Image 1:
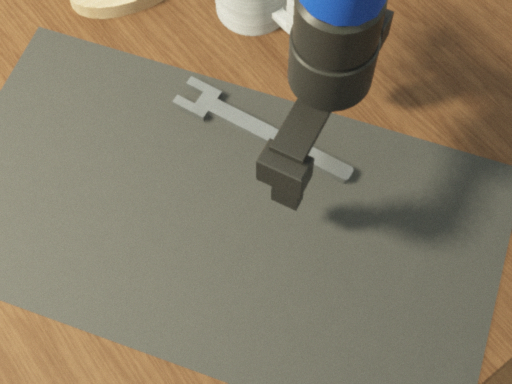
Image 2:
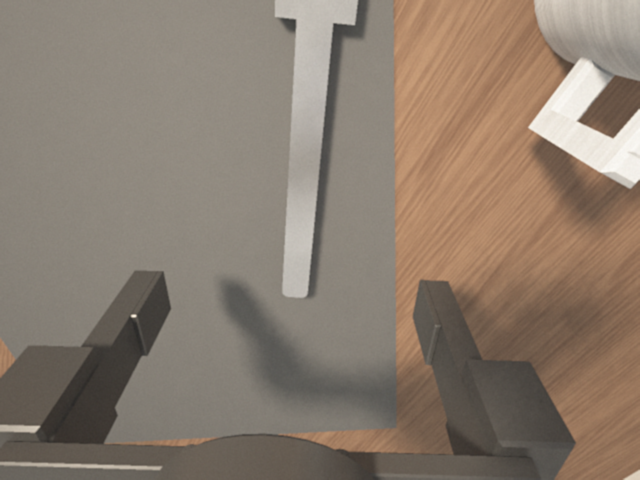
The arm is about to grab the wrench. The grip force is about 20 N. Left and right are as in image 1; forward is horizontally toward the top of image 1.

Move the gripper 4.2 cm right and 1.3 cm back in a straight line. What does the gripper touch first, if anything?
Nothing
